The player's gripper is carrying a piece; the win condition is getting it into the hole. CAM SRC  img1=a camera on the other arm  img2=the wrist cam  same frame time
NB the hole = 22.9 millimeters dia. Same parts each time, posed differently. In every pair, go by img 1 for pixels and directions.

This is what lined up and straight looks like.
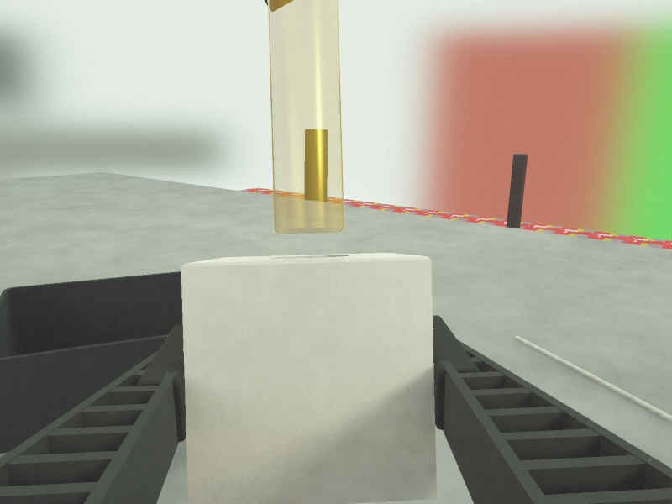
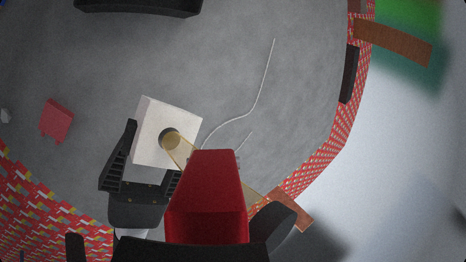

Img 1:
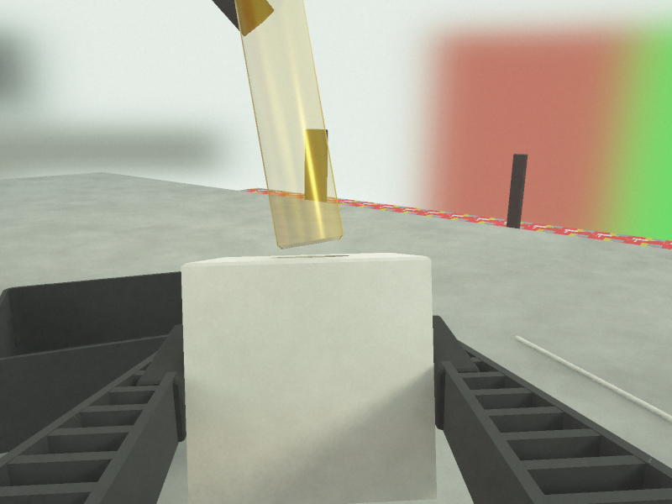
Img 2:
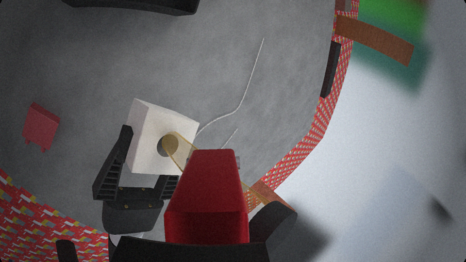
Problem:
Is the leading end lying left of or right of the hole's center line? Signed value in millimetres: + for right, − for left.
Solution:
0.4
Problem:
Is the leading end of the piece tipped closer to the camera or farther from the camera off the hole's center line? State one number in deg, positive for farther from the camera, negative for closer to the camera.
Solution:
0.2
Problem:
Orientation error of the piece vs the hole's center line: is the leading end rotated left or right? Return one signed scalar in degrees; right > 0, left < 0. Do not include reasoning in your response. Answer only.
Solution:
8.2
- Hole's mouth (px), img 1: (310, 256)
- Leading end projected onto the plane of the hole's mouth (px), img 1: (311, 256)

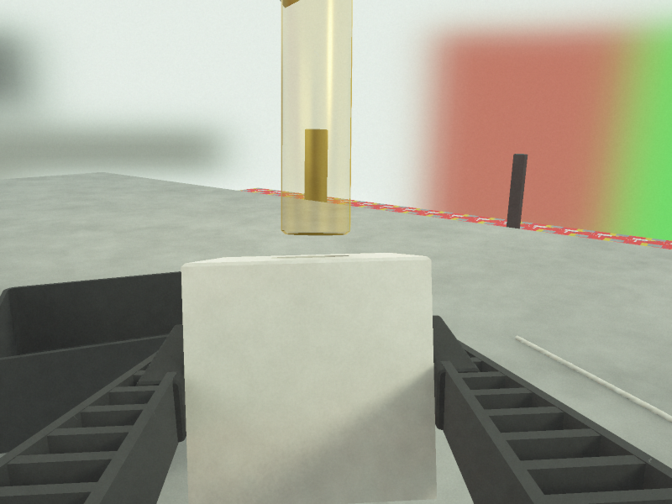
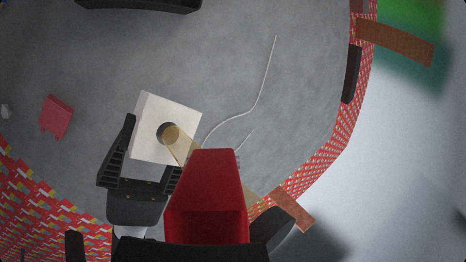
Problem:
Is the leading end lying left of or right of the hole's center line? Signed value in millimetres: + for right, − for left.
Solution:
1.8
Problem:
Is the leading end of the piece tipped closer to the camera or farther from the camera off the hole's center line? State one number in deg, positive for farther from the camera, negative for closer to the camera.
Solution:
3.6
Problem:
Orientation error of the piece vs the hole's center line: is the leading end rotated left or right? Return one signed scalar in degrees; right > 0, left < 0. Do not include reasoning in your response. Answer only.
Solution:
-1.9
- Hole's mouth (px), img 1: (310, 256)
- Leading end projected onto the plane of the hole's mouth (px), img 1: (316, 256)
